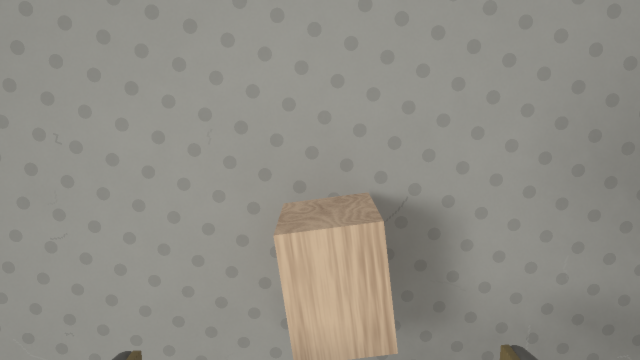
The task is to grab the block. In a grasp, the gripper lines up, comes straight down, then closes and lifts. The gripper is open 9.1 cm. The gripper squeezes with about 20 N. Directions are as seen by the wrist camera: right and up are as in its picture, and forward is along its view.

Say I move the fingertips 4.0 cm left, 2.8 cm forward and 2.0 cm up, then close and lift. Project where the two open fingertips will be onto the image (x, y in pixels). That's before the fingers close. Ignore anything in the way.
(56, 258) and (338, 254)

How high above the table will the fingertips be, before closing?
1.4 cm

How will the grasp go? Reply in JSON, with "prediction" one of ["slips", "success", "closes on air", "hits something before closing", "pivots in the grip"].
{"prediction": "hits something before closing"}
